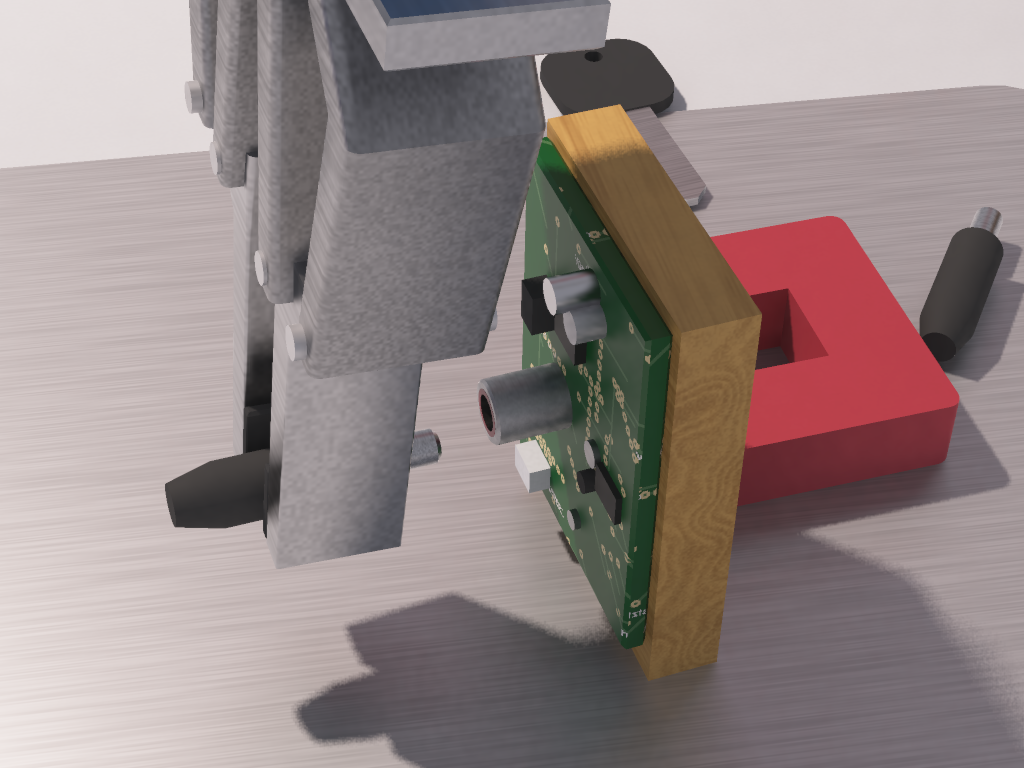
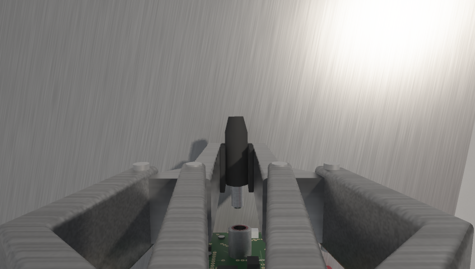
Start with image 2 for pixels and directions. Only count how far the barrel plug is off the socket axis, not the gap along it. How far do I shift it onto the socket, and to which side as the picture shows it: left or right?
1 mm to the right
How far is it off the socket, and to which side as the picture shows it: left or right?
1 mm to the left
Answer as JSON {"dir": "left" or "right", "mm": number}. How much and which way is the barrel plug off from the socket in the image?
{"dir": "left", "mm": 1}
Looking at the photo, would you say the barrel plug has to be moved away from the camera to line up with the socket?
No
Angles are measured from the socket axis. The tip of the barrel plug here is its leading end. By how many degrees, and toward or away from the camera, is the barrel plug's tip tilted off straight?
2 degrees, away from the camera.
